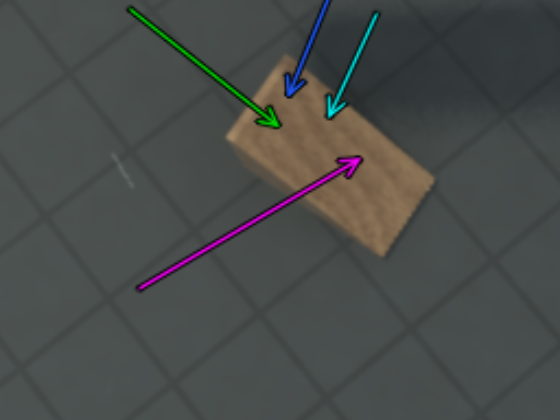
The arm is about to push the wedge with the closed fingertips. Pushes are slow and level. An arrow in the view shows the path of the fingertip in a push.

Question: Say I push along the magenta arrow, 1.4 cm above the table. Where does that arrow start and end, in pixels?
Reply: From (139, 288) to (358, 159)

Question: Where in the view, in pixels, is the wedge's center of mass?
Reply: (316, 151)

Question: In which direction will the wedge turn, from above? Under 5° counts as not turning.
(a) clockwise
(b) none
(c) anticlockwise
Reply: c
